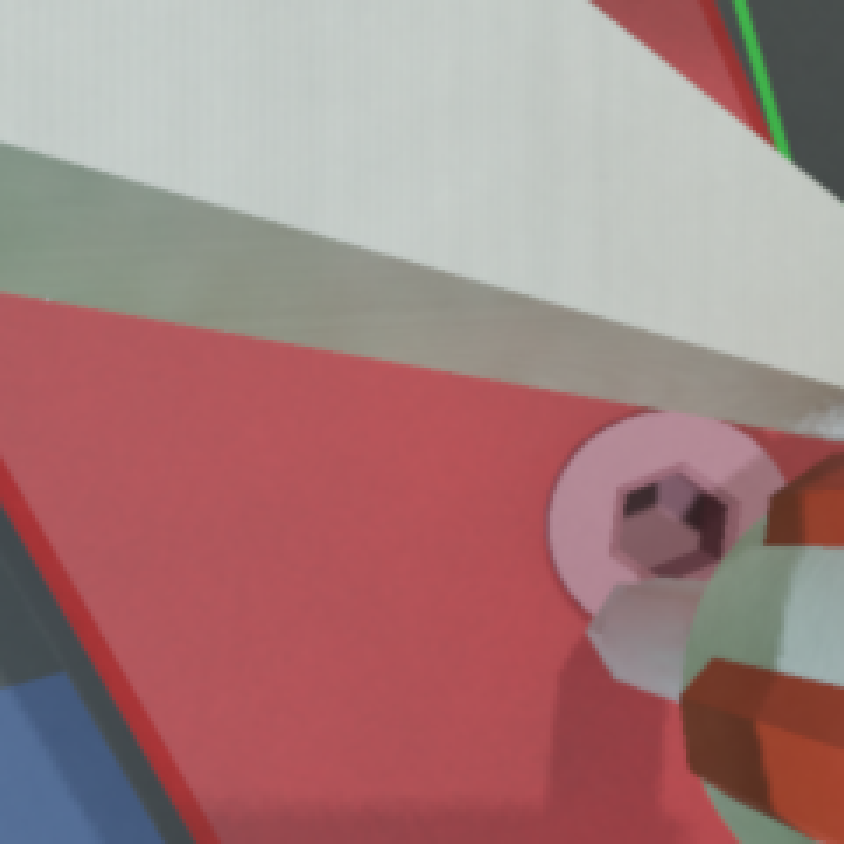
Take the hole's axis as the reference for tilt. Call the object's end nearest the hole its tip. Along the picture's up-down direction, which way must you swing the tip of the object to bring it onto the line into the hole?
Upward
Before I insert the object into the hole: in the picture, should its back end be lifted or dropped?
Dropped
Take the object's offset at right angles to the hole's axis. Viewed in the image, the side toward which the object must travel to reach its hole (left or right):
Right
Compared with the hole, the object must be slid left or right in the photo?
Right
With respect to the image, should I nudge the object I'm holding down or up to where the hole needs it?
up
